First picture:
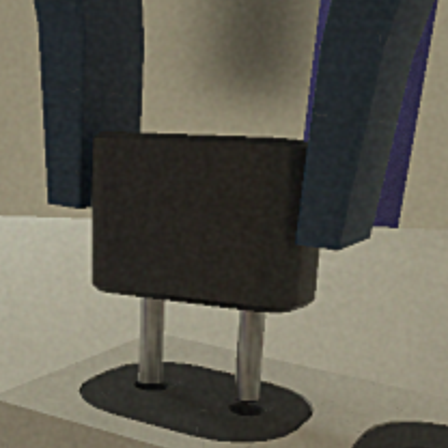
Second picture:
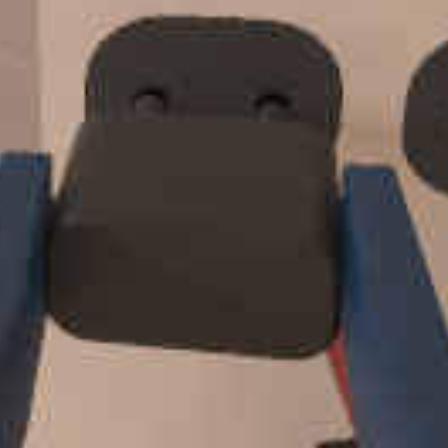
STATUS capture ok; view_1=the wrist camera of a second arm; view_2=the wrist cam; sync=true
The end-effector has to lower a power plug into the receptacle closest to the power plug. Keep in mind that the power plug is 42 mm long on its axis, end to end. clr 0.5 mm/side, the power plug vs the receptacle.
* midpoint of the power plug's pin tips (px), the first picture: (196, 391)
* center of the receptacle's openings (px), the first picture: (197, 397)
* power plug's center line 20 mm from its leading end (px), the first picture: (202, 277)
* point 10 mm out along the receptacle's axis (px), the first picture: (201, 342)
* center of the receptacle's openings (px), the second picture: (212, 105)
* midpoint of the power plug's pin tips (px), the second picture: (211, 109)
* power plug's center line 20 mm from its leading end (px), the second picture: (202, 185)
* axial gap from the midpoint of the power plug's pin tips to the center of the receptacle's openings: 0.9 mm
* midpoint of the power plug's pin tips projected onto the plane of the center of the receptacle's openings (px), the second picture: (211, 105)
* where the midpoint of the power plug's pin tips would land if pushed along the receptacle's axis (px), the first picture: (196, 396)
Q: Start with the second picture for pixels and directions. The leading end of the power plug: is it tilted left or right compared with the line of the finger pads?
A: right
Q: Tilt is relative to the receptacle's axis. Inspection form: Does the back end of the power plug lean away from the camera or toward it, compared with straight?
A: The back end leans 4° toward the camera.
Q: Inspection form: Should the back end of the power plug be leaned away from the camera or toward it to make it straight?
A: The back end should be leaned 4° away from the camera.
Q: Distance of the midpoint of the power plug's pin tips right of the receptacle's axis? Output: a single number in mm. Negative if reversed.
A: -0.2
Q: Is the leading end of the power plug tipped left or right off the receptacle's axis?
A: right
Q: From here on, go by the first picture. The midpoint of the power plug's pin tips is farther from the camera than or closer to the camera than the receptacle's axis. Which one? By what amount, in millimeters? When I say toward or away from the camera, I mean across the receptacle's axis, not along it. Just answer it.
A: 0.1 mm farther
